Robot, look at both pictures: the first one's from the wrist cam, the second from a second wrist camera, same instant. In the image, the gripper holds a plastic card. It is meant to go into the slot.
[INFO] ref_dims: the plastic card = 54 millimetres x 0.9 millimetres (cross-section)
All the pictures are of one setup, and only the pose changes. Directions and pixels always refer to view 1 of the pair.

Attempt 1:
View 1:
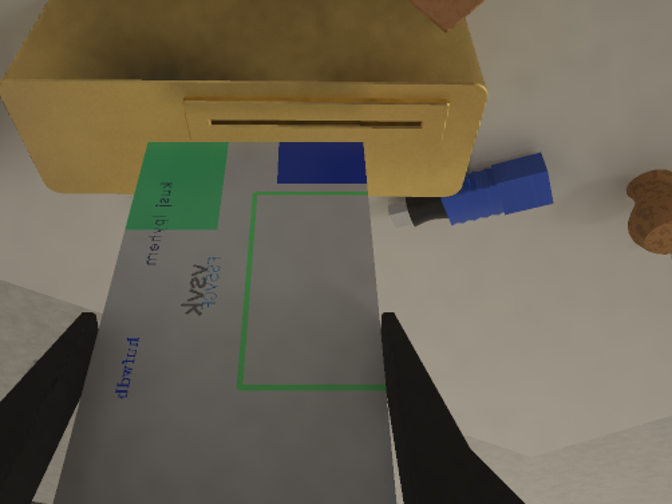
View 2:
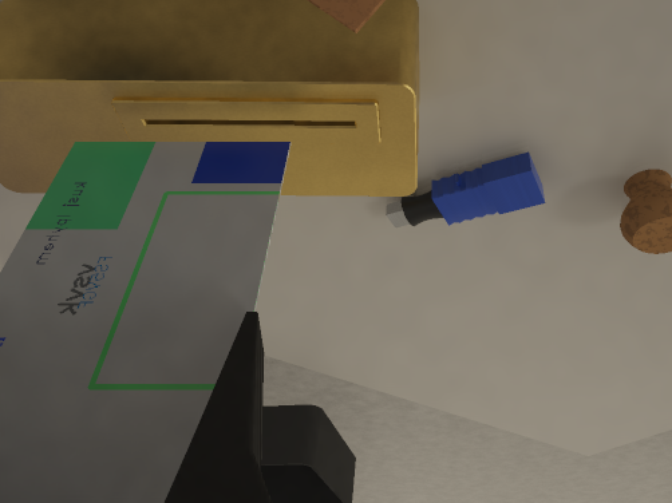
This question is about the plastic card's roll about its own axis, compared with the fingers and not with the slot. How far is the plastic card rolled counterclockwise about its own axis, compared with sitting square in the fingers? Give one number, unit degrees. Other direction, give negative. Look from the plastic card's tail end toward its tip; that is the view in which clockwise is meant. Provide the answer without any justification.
0.0

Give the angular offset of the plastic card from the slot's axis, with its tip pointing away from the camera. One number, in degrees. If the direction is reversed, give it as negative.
0.1

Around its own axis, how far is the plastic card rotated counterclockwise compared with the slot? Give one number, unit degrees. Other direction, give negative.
0.0
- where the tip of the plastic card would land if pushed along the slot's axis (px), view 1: (257, 123)

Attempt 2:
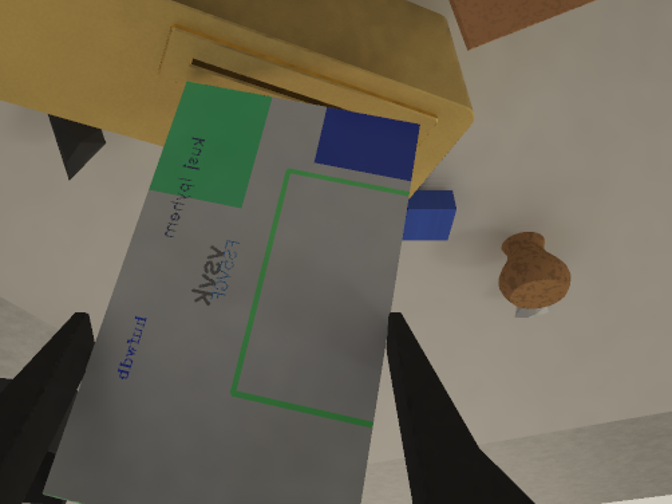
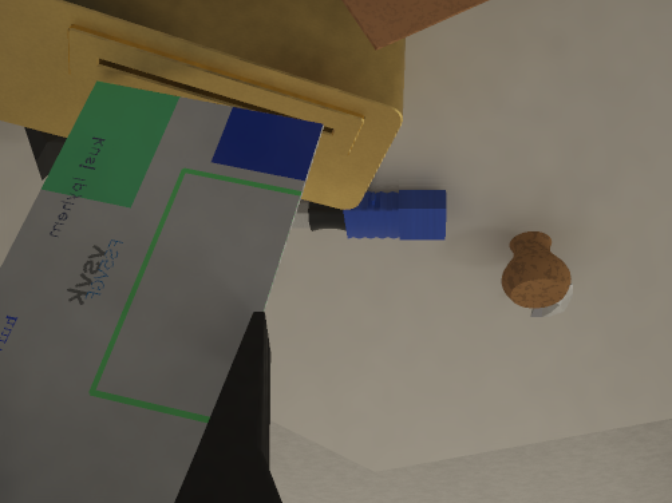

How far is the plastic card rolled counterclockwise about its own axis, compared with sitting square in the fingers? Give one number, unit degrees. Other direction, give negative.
-0.2

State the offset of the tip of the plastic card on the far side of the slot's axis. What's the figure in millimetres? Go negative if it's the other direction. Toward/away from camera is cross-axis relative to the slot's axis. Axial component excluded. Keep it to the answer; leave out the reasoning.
-4

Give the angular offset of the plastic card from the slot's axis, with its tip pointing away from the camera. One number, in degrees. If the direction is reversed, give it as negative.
-19.1

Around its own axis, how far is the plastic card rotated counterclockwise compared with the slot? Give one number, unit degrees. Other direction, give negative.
21.0
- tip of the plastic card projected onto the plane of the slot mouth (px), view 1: (301, 84)

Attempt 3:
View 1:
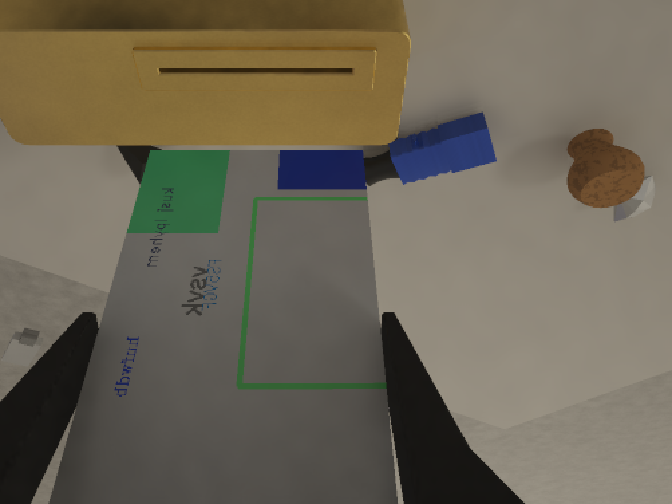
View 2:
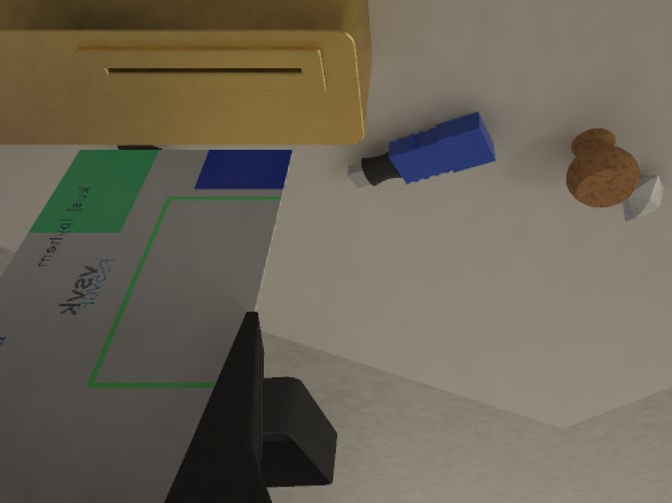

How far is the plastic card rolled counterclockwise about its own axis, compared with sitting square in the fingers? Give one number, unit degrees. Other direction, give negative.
0.0

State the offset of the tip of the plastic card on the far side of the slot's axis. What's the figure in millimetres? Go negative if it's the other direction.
3

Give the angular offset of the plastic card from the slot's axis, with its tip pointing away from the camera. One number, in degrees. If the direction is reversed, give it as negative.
2.9

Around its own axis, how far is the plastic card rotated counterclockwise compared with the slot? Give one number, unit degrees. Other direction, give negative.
0.0
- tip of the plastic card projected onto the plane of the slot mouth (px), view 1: (262, 81)

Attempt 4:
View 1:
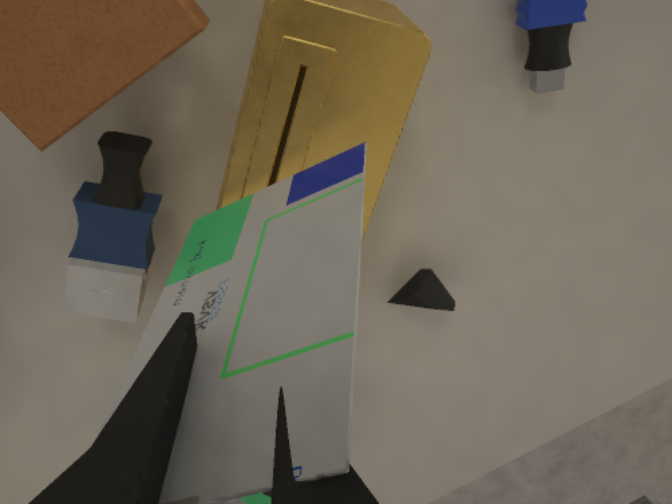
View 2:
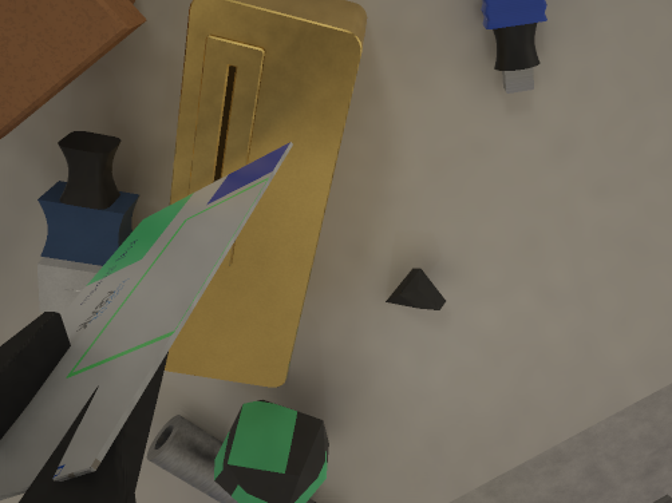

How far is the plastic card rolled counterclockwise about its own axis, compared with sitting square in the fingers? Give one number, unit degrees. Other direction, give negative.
30.8

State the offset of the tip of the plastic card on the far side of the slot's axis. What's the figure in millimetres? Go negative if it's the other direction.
4

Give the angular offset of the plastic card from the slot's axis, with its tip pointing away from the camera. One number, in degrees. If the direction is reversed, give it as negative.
-6.9

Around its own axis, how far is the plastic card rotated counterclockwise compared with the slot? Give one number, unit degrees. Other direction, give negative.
-43.8
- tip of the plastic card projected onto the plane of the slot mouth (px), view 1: (275, 175)

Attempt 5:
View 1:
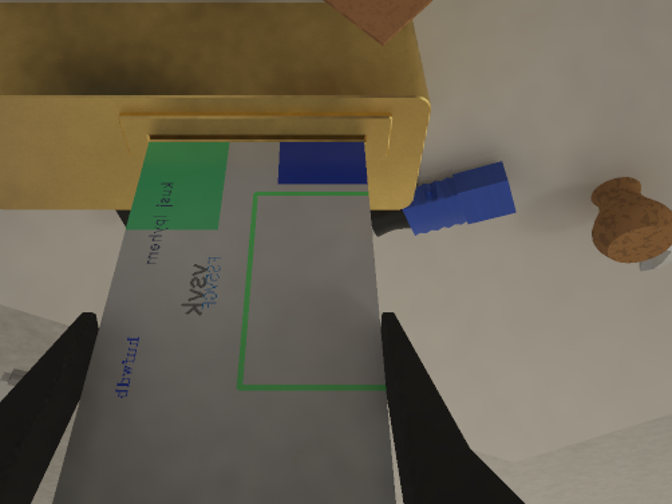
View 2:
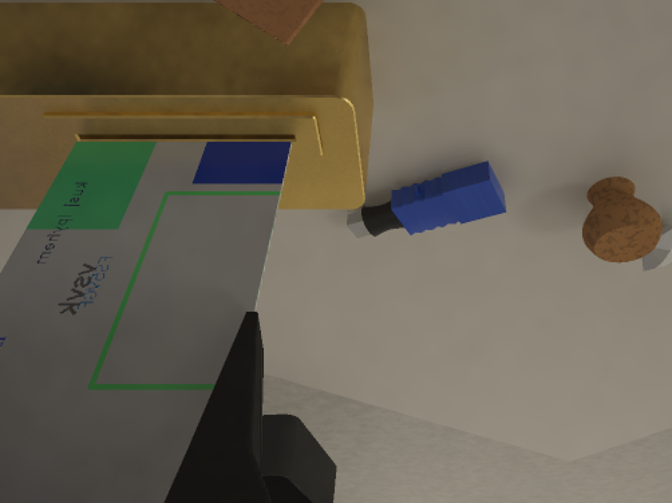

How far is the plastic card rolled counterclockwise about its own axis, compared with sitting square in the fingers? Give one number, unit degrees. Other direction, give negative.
0.0

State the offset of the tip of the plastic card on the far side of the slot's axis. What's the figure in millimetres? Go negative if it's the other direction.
0

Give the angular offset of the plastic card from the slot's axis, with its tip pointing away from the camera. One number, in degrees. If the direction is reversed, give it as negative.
0.0

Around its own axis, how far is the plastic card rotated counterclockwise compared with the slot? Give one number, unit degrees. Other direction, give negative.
0.0
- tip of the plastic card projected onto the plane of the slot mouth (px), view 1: (257, 138)

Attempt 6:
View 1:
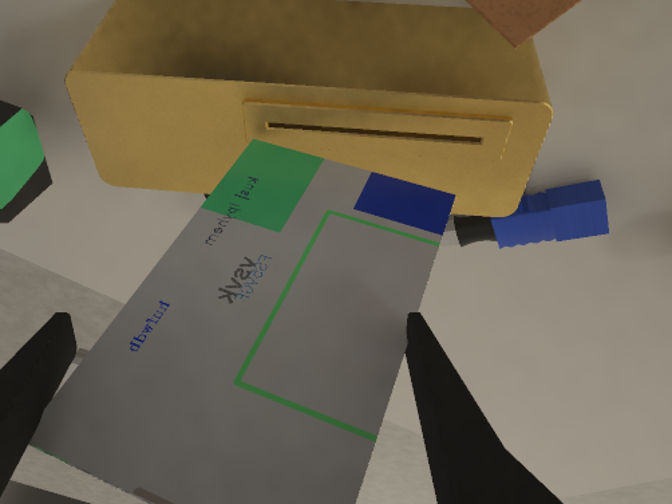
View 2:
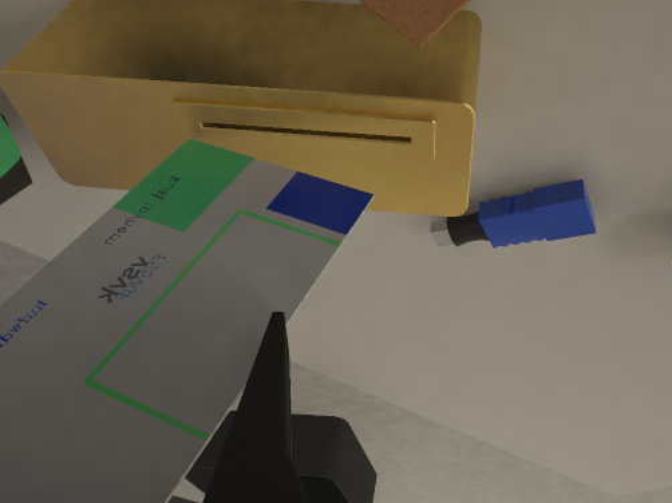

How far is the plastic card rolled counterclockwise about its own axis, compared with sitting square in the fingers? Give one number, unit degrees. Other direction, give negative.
-1.0

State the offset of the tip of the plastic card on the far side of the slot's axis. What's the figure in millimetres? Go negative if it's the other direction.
4

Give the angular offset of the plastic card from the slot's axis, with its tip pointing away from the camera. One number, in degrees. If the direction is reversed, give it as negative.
3.8

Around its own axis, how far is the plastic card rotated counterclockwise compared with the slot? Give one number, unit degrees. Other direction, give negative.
0.0
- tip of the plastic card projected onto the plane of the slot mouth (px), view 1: (351, 143)
